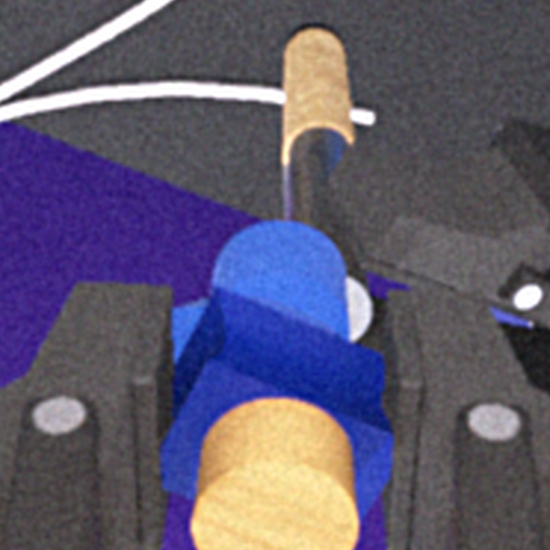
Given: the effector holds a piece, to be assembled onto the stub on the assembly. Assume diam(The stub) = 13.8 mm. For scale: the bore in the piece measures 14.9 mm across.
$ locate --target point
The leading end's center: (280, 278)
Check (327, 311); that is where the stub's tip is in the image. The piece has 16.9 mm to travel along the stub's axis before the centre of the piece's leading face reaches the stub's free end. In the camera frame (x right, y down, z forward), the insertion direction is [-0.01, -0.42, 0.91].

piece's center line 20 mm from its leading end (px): (278, 360)
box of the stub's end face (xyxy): [284, 273, 371, 347]
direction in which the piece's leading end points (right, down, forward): [-0.01, -0.42, 0.91]
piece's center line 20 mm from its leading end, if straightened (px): (278, 360)
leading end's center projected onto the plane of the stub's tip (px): (281, 222)
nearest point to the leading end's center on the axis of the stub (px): (330, 373)

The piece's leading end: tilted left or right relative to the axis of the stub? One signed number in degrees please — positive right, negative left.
0

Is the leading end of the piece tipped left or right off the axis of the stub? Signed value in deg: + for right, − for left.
0

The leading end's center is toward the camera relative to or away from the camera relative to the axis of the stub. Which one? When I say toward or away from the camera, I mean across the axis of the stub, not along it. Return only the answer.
toward

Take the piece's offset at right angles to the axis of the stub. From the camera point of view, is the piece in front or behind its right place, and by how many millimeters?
In front, 15.9 mm
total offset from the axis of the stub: 17.3 mm
